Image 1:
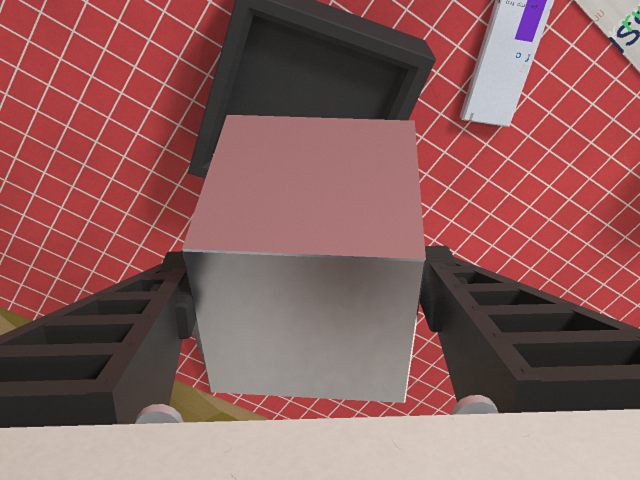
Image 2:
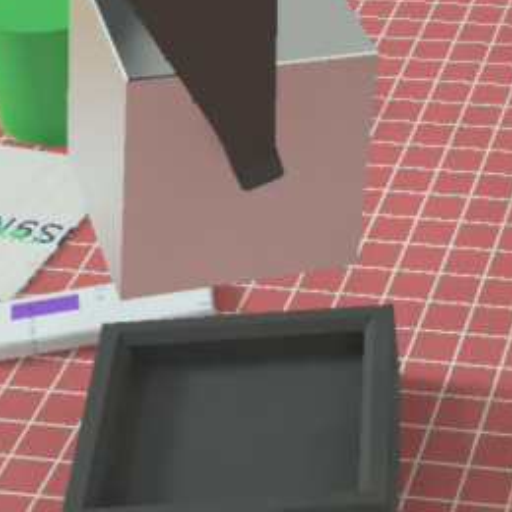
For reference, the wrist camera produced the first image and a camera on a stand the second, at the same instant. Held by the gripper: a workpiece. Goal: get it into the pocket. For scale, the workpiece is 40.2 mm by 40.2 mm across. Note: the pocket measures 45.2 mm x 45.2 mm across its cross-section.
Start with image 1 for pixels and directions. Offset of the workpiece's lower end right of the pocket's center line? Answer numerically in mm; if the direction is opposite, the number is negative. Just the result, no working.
2.6

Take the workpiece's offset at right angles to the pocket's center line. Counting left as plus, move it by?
2.6 mm

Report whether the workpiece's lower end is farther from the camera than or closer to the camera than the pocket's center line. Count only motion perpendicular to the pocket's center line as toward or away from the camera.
Farther

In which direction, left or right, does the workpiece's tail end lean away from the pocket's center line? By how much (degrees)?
Left, 6.2°

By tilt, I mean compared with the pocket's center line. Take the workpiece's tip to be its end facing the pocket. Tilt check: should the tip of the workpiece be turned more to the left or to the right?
left

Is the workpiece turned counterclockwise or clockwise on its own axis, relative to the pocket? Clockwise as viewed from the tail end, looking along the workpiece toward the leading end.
Counterclockwise

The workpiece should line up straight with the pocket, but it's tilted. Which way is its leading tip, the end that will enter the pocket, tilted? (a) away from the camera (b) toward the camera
b

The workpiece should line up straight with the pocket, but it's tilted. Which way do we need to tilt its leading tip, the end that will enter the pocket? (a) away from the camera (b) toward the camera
a
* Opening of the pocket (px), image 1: (306,119)
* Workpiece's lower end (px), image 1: (320,191)
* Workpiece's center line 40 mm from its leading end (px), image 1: (306,320)
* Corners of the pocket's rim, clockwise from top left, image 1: (253,16), (409,71), (350,205), (209,163)
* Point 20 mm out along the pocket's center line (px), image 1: (307,149)
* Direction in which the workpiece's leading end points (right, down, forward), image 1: [0.07, -0.66, 0.75]
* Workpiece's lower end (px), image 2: (209,211)
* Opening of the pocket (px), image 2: (236,406)
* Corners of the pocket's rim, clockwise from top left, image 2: (127,337), (363,322), (357,482), (94,500)
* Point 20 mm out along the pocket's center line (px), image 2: (223,319)
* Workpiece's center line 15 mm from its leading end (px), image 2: (213,141)
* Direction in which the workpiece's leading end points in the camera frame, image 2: [-0.13, 0.84, 0.53]
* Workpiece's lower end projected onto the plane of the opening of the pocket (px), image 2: (237,397)
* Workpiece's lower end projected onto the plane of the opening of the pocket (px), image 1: (315,122)
